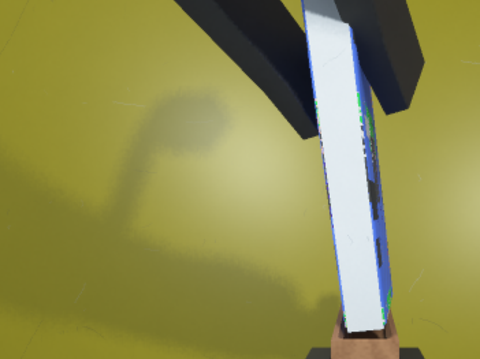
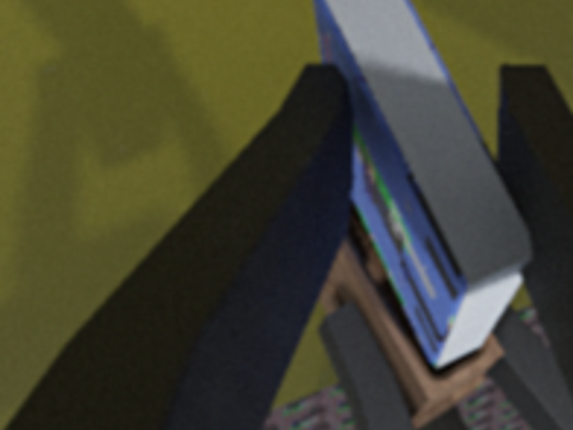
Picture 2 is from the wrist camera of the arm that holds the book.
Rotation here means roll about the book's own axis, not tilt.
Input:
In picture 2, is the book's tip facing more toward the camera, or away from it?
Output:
Away

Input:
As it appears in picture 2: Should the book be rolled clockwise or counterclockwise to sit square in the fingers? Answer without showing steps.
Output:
Clockwise

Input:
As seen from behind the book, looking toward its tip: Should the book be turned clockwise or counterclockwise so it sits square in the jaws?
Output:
Clockwise
